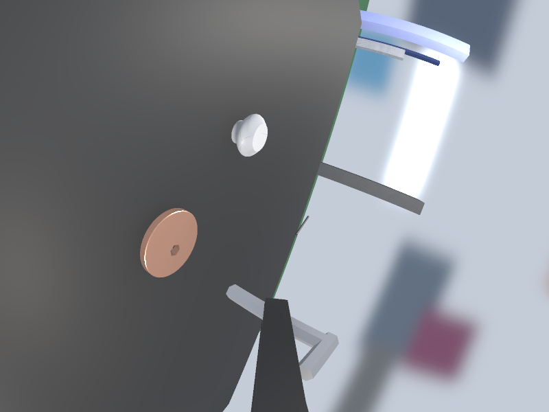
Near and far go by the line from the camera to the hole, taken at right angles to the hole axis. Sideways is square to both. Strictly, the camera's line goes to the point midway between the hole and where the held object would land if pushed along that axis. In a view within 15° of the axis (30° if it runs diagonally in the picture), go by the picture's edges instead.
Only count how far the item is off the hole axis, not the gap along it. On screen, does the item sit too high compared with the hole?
No

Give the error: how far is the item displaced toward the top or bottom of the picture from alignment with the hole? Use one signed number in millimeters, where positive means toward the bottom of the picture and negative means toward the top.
+3 mm

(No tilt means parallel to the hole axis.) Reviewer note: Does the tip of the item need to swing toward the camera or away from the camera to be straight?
The tip needs to swing 15° toward the camera.

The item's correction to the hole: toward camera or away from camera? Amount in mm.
Away from camera, 5 mm.
